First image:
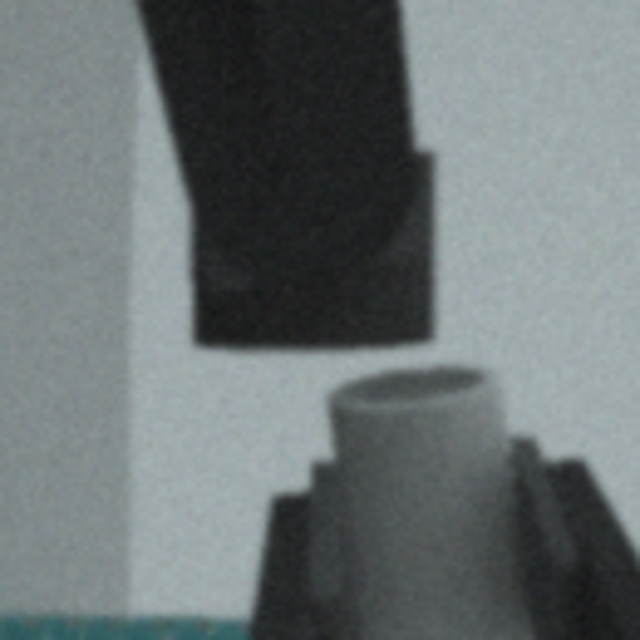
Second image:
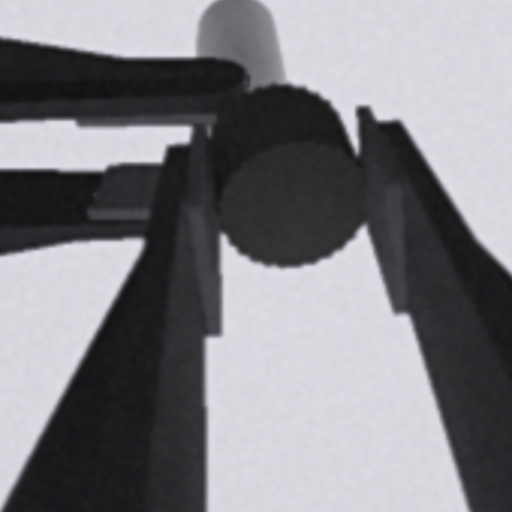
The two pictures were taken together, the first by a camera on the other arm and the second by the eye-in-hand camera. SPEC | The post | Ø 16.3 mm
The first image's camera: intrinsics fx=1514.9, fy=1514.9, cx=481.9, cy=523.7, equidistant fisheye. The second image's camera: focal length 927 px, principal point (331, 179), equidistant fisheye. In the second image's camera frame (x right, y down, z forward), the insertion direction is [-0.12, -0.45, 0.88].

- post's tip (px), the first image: (413, 384)
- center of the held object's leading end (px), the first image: (313, 340)
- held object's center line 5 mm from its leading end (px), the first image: (312, 287)
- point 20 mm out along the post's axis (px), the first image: (387, 166)
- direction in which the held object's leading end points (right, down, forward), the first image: [0.00, 0.98, 0.21]
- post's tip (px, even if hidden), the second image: (248, 182)
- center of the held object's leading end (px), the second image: (276, 145)
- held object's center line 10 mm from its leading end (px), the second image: (286, 179)
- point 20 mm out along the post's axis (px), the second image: (253, 243)
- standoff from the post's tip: 4.4 mm
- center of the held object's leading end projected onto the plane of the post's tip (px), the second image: (275, 134)
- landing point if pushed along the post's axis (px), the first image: (319, 385)

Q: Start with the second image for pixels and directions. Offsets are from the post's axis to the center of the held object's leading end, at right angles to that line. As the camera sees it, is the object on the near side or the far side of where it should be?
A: the near side

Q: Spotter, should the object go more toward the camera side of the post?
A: No

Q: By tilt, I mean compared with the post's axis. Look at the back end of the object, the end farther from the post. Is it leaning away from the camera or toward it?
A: Away

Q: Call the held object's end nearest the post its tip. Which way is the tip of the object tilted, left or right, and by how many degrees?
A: Left, 5 degrees

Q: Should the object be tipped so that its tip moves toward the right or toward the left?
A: Its tip should move toward the right.

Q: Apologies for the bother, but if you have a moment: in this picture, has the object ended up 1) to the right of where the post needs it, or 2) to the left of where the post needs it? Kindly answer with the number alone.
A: 1

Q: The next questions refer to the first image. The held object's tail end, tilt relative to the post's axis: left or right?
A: right

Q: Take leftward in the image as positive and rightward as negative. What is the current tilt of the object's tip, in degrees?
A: 7°

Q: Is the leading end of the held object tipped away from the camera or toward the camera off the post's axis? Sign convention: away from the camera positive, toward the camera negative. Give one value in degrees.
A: -5

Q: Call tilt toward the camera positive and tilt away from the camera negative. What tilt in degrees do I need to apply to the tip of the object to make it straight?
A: -5°
